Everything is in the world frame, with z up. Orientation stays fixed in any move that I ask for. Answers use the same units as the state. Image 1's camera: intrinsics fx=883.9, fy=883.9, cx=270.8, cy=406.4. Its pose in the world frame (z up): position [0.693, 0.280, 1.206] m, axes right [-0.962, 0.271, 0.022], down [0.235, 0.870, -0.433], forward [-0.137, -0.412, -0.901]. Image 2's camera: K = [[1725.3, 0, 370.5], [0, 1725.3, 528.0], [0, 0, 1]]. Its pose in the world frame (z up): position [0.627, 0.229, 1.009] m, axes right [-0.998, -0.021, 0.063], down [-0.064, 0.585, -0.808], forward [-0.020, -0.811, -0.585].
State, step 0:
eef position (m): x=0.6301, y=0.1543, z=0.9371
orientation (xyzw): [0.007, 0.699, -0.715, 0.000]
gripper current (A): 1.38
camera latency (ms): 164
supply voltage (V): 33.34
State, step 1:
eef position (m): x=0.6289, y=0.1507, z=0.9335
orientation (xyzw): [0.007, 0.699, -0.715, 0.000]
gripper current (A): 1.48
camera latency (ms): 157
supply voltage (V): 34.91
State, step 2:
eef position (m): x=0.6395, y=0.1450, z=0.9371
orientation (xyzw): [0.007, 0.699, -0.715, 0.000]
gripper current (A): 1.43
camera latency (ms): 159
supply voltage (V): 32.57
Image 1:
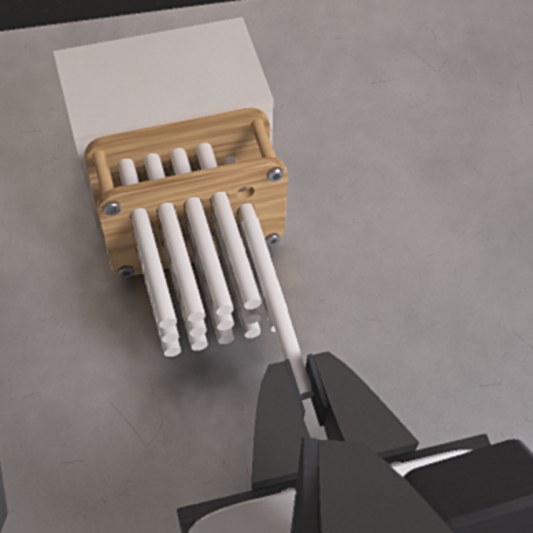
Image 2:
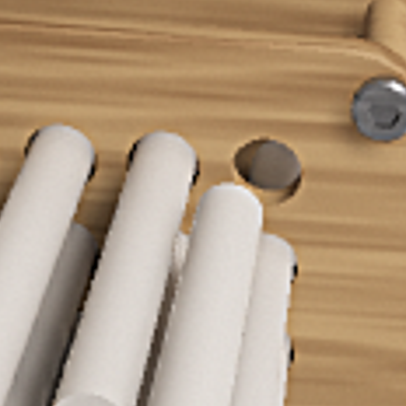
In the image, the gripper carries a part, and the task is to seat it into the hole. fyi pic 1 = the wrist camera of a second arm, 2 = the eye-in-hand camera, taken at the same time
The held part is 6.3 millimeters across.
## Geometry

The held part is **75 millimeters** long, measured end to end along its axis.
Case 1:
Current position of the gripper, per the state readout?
x=0.6395, y=0.1450, z=0.9371
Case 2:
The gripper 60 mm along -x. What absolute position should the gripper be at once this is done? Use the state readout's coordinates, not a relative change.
x=0.5795, y=0.1450, z=0.9371
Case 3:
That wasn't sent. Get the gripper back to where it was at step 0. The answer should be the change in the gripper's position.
x=-0.0094, y=0.0093, z=0.0000
